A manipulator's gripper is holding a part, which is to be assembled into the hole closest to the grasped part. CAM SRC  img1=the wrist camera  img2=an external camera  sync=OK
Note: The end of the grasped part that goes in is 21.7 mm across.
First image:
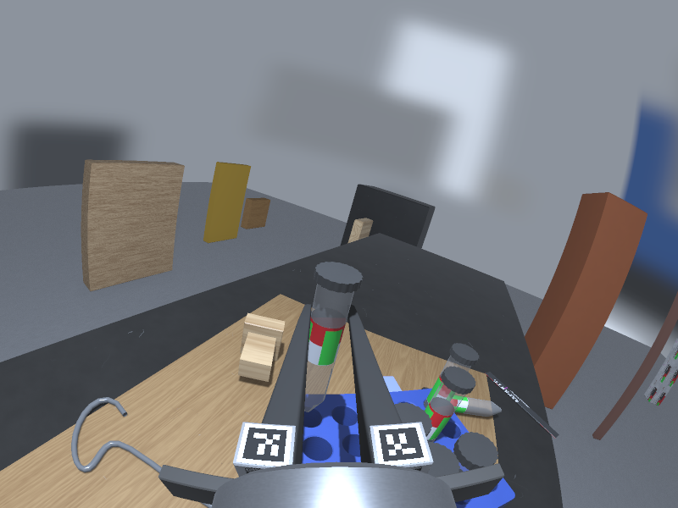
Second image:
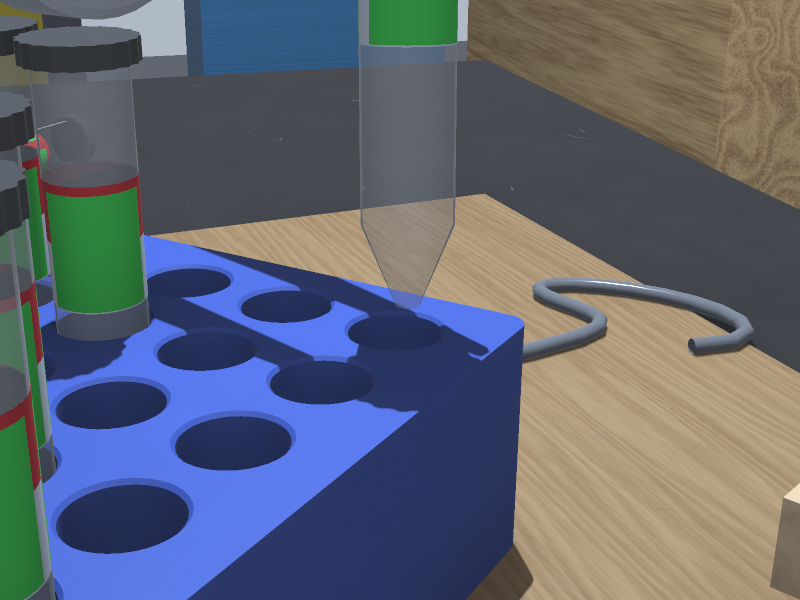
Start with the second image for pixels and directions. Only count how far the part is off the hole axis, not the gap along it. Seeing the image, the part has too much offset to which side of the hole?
The right
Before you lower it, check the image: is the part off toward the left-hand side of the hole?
No
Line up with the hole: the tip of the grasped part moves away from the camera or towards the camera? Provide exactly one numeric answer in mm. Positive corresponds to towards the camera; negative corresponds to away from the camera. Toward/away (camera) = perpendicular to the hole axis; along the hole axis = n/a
1
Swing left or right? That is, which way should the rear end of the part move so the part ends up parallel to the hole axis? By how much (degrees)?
right, 1 degree
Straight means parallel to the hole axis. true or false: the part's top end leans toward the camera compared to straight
false
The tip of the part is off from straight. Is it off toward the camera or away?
toward
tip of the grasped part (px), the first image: x=307, y=409
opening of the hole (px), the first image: x=308, y=416
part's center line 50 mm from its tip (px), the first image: x=317, y=365
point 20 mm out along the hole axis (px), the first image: x=314, y=399
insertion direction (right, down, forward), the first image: [-0.26, 0.92, 0.29]
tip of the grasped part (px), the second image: x=407, y=305
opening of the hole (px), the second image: x=395, y=329
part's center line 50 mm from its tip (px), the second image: x=407, y=89
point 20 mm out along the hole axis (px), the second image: x=396, y=249
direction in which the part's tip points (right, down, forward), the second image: [0.00, 0.96, 0.28]
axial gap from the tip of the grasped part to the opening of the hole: 6 mm
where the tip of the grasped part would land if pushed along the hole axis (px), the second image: x=407, y=328
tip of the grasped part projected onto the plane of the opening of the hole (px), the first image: x=305, y=414
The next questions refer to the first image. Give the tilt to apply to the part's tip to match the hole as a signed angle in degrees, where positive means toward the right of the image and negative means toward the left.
-3°
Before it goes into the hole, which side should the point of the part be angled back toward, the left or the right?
It should be angled back toward the left.
